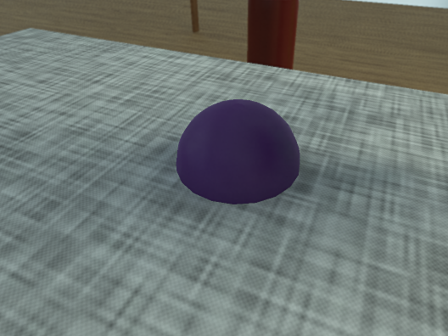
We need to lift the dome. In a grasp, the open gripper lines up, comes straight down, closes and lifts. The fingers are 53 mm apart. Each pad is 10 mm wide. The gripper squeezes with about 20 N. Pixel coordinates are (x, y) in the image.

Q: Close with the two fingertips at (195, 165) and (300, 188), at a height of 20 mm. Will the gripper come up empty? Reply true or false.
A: true
